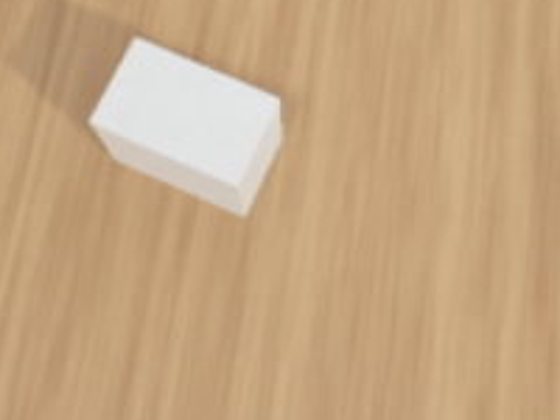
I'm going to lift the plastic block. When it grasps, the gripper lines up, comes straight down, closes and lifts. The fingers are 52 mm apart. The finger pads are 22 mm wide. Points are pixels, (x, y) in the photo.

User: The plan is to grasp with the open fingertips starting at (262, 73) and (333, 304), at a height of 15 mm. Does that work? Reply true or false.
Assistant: false
